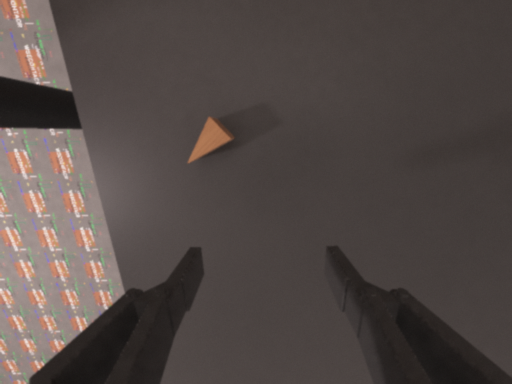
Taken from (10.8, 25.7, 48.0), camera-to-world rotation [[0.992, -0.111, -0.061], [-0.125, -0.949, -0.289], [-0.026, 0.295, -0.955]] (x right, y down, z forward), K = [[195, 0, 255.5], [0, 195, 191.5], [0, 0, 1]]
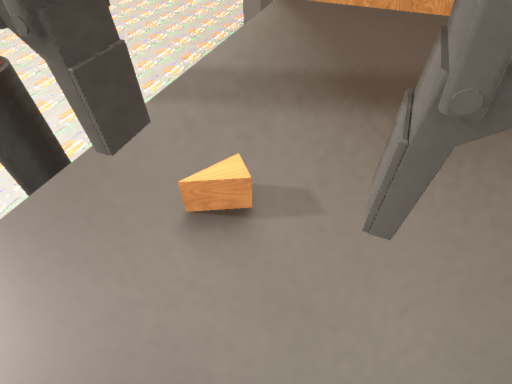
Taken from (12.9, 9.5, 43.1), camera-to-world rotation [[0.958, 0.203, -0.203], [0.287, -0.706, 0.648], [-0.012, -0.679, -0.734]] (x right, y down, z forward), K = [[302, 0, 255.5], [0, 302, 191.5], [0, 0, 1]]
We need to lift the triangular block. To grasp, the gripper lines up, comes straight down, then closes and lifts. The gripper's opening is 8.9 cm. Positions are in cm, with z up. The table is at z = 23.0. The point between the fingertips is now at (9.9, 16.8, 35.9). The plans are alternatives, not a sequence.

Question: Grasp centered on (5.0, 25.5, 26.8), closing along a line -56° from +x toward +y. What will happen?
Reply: A finger catches its edge, and pushes it aside.

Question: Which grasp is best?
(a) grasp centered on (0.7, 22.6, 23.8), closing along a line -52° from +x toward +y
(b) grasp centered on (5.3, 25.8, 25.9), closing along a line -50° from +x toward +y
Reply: (b)

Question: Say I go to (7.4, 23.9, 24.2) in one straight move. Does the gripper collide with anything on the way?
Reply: Yes

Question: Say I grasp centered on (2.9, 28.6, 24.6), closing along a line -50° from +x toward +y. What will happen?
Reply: A finger hits the triangular block on the way in.

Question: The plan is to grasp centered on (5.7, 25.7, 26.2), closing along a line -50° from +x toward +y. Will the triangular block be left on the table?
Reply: No

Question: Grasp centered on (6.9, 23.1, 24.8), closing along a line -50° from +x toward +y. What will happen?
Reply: It's held firmly, and lifts cleanly.

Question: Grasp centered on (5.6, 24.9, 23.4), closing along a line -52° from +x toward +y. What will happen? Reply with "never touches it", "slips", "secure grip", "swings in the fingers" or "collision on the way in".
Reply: secure grip

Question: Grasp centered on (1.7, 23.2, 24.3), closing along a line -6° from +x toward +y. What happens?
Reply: A finger catches its edge, and pushes it aside.

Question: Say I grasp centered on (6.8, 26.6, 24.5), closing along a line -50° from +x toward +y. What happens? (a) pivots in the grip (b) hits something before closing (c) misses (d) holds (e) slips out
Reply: d

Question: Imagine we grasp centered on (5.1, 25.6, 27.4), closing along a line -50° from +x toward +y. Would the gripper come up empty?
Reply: Yes

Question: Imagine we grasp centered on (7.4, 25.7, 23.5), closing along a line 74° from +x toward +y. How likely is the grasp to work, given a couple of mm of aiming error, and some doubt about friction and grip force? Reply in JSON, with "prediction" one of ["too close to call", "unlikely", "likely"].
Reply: {"prediction": "too close to call"}

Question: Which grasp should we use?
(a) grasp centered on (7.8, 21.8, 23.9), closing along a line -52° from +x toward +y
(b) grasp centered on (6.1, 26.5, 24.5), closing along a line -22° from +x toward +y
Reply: (b)
